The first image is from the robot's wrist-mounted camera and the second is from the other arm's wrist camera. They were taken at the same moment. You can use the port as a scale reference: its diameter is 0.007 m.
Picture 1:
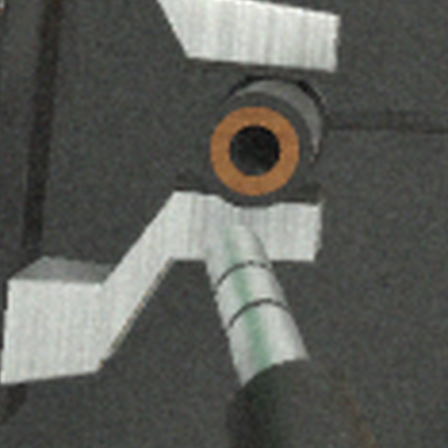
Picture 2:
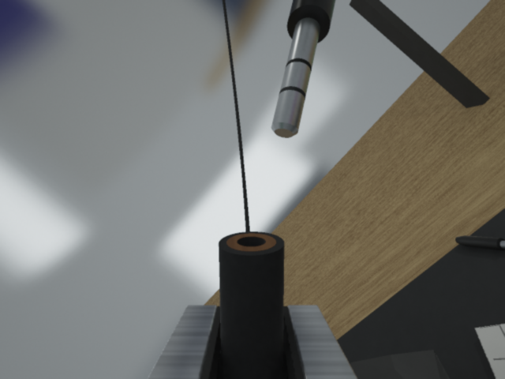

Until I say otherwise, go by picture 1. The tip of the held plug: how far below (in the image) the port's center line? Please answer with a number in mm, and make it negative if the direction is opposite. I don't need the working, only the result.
7.7
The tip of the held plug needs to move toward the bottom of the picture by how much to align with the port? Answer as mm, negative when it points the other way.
-7.7
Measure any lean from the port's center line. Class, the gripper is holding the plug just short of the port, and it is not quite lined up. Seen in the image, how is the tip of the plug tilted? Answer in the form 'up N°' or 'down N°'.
up 15°
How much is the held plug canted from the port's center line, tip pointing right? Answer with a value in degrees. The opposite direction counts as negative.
-15
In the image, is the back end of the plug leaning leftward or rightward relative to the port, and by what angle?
Rightward, 15°
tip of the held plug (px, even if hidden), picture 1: [232, 248]
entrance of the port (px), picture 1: [254, 150]
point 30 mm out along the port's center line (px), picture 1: [227, 185]
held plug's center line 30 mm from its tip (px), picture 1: [290, 416]
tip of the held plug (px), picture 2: [283, 133]
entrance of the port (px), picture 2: [251, 241]
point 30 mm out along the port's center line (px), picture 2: [250, 112]
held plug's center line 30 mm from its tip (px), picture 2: [307, 27]
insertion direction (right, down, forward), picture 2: [0.01, 0.99, 0.11]
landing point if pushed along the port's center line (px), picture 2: [282, 240]
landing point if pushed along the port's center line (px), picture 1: [254, 207]
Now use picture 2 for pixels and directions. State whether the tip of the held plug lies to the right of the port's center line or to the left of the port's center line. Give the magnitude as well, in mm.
right, 7.6 mm
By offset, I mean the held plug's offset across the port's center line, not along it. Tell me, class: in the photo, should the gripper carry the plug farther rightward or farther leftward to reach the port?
It should carry it farther leftward.
